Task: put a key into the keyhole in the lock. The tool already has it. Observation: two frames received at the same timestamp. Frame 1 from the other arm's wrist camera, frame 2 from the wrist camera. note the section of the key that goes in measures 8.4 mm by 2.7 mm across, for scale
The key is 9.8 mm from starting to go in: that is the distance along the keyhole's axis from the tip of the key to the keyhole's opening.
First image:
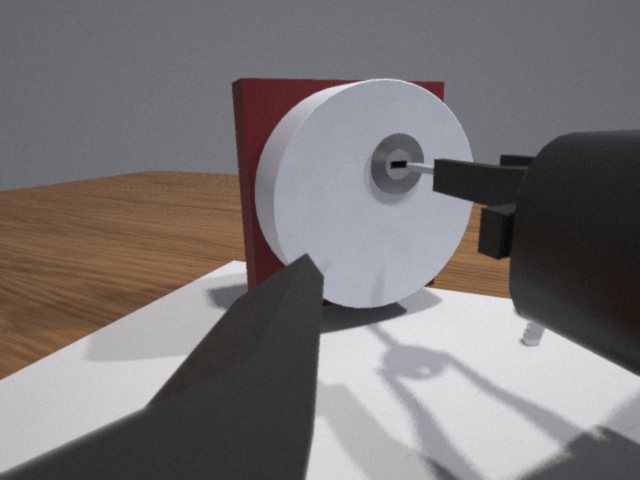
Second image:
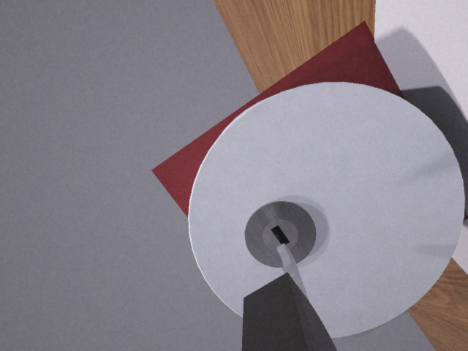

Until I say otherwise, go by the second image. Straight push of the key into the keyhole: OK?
Yes. It's lined up and straight, so slide it straight in.

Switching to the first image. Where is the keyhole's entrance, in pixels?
(398, 164)

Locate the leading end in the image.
(410, 166)

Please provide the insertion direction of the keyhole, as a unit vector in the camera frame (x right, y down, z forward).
[-0.39, -0.24, 0.89]

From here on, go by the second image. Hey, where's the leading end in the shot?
(283, 248)

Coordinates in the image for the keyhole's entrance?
(280, 235)

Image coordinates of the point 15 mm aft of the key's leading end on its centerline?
(291, 272)

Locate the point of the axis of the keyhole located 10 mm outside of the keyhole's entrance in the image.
(284, 248)

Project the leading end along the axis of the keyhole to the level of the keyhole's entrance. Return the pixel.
(279, 236)

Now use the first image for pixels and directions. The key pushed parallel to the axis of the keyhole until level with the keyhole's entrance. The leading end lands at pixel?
(398, 164)
